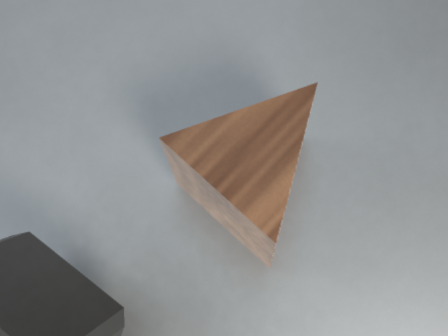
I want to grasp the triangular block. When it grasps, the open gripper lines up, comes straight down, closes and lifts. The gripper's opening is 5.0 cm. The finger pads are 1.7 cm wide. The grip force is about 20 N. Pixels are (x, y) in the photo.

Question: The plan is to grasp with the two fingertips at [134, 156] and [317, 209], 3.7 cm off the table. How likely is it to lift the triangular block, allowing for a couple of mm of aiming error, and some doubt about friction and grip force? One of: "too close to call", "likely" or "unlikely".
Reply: likely
